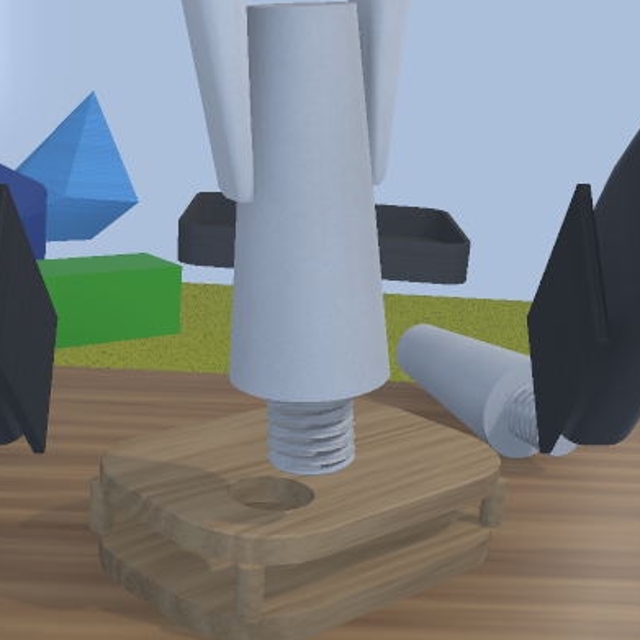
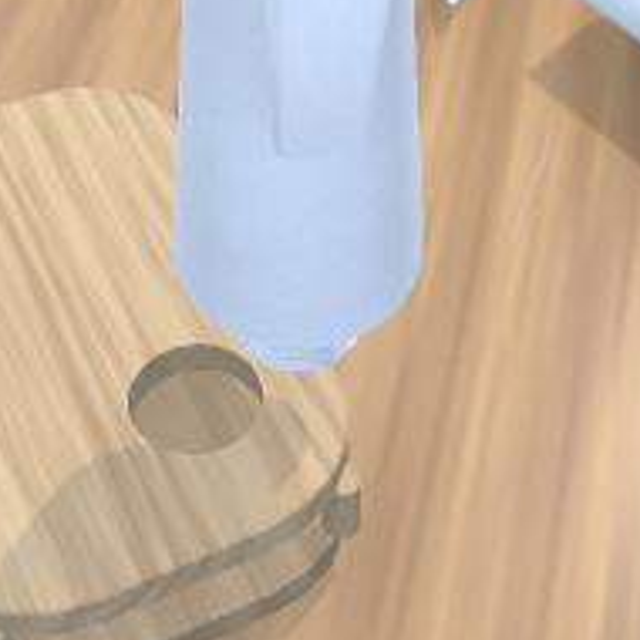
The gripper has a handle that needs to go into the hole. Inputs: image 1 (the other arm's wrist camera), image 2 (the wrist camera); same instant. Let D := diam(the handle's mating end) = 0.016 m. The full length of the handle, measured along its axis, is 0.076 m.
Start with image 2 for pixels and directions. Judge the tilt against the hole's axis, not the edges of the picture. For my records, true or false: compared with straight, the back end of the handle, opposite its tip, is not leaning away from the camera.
True

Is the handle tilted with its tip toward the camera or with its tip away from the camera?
It's tilted 7° with its tip away from the camera.

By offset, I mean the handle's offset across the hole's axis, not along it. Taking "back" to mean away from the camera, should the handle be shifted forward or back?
forward

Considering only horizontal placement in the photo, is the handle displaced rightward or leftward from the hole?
It's displaced rightward.

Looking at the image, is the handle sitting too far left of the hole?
No

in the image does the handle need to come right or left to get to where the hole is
left
